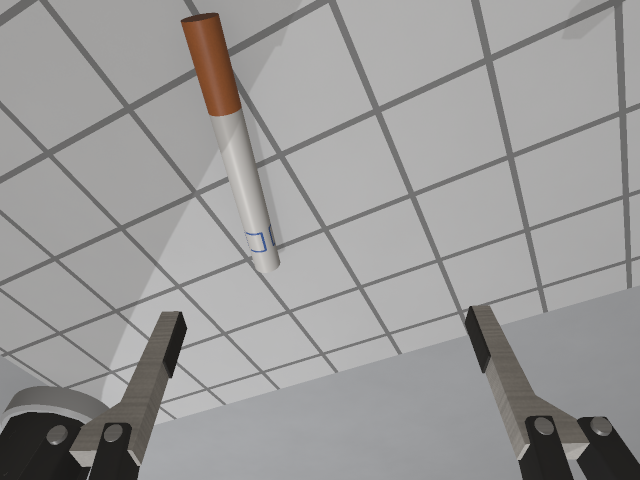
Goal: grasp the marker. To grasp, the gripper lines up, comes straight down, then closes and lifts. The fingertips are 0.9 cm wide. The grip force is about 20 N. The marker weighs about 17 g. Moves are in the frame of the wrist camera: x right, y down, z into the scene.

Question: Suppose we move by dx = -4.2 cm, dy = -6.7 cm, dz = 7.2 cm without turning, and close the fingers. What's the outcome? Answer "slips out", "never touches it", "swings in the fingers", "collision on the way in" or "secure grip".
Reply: secure grip

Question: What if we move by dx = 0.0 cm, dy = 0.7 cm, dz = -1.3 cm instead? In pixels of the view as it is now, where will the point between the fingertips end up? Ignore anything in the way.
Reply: (325, 344)
